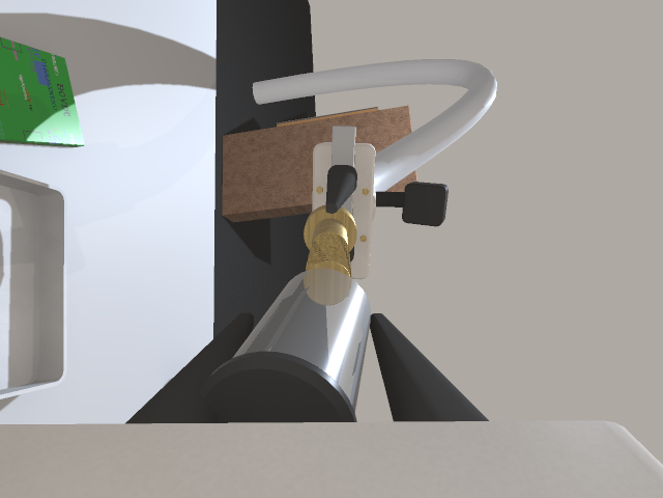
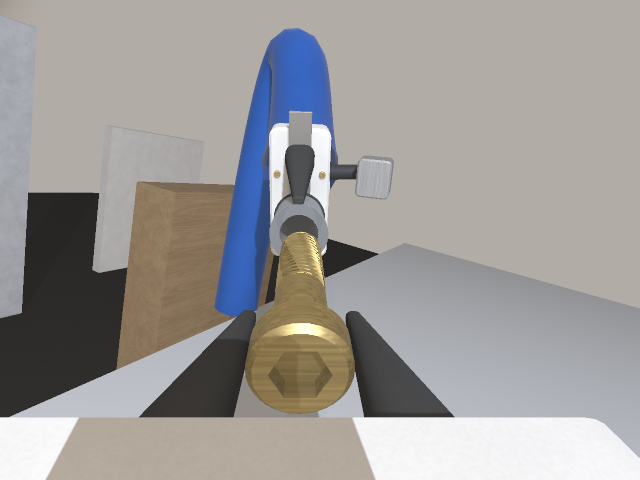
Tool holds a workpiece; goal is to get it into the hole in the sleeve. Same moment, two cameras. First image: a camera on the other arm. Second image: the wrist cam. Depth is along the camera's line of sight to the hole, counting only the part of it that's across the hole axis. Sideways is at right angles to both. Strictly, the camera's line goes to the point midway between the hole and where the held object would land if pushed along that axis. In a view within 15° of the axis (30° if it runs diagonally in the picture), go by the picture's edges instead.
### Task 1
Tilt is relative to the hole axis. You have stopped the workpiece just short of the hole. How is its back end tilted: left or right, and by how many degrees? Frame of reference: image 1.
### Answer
Left, 8°

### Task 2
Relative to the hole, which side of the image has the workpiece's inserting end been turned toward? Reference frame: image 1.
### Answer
Right

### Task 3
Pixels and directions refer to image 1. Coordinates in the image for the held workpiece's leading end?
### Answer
(327, 284)

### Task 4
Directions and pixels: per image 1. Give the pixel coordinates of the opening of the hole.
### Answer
(324, 312)

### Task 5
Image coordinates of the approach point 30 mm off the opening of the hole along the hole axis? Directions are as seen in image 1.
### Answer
(337, 282)

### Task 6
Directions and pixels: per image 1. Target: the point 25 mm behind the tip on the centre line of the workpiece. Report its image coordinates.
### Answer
(328, 264)

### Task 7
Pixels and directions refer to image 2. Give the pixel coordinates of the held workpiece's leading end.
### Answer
(300, 249)

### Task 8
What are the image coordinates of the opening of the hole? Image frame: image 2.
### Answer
(298, 234)

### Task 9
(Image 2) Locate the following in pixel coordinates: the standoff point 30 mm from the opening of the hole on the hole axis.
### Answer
(298, 246)

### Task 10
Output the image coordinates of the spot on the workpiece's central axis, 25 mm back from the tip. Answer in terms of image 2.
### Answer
(300, 271)

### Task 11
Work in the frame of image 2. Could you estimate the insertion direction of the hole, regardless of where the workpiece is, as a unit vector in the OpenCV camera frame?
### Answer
[-0.04, -0.21, 0.98]

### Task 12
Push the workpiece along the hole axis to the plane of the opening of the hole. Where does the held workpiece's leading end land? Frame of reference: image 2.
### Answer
(300, 239)

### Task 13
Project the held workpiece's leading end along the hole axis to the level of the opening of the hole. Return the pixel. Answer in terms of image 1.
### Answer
(315, 308)
